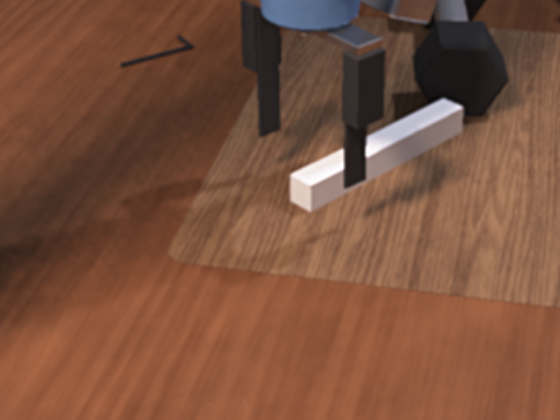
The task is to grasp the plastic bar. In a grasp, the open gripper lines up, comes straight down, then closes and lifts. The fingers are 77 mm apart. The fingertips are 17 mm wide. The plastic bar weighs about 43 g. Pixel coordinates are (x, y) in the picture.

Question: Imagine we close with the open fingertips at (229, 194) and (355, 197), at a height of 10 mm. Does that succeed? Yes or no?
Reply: No
